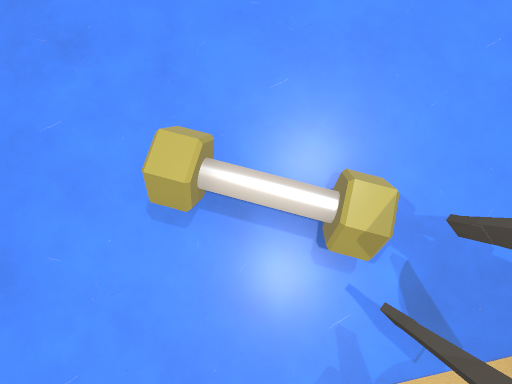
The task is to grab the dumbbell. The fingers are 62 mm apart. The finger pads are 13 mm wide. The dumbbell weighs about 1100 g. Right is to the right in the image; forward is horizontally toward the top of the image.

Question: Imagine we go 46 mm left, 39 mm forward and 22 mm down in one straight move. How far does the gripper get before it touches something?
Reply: About 31 mm
